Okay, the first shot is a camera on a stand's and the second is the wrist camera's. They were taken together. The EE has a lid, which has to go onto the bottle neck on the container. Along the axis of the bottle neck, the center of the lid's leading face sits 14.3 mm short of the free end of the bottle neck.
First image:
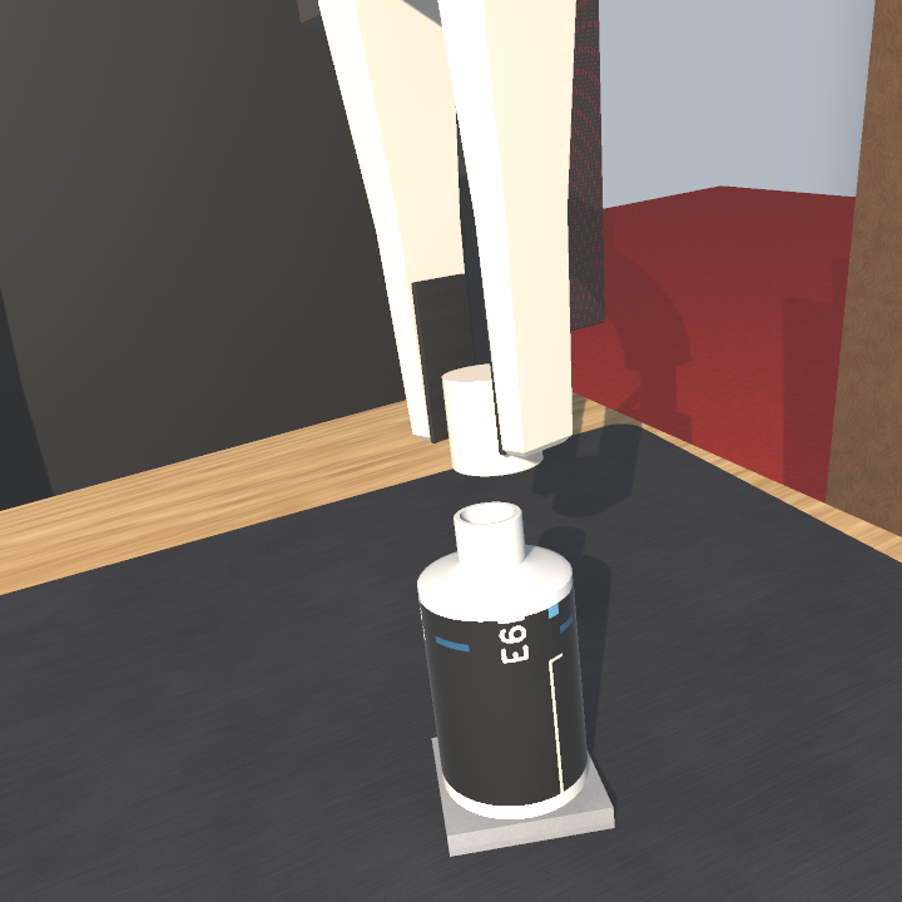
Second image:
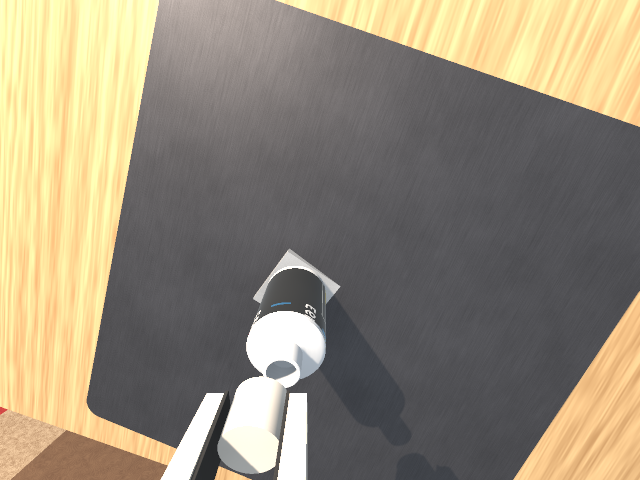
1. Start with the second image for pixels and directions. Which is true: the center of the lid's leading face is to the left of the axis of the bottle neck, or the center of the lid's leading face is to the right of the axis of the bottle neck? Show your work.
Leading end at [262, 398], bottle neck at [281, 373]
Gap along the axis ≈ 14.3 mm
Pushed straight on, it lands at [268, 372]
Its miss has a component of 13.0 px to the left
Scale that way ≈ 2.22 px/mm
Offset = 13.0 / 2.22 = 5.9 mm
Final answer: left
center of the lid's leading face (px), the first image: [497, 462]
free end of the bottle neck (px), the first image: [487, 513]
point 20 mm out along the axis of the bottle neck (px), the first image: [479, 436]
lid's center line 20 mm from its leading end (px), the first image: [489, 381]
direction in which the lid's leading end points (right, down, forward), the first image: [0.11, 0.96, 0.27]
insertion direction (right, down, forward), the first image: [0.11, 0.96, 0.27]
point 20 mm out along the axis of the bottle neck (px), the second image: [274, 410]
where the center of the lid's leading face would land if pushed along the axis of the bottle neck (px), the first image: [503, 517]

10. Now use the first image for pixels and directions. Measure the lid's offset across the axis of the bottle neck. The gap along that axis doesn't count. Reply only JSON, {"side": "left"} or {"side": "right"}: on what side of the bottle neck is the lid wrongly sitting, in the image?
{"side": "right"}

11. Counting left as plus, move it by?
3.8 mm
